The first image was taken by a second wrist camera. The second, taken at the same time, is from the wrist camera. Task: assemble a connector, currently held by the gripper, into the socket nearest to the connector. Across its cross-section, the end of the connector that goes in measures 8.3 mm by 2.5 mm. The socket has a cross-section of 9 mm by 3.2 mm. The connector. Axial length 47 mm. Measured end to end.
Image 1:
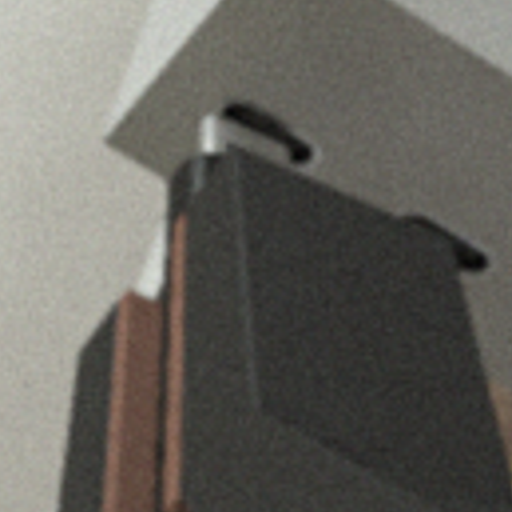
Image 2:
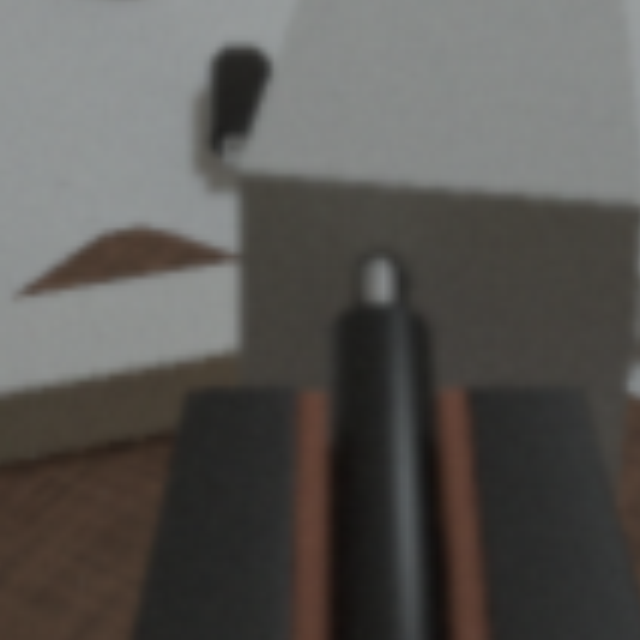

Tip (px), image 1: (244, 138)
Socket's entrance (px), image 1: (266, 134)
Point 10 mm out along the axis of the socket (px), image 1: (247, 218)
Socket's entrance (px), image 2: (381, 309)
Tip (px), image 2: (379, 301)
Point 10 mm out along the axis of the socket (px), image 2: (368, 387)
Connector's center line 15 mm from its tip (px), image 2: (383, 454)
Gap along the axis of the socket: 2.0 mm
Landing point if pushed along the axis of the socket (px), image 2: (381, 287)
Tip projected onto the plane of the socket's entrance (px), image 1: (248, 123)
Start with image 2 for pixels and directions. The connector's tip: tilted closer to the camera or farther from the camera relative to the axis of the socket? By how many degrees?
8 degrees closer
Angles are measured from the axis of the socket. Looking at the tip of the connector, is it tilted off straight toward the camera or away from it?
Toward
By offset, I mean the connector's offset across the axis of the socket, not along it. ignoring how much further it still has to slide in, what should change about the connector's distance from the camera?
make it farther
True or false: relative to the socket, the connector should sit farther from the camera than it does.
True
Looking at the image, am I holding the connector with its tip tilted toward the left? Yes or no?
Yes
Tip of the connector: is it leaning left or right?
Left.
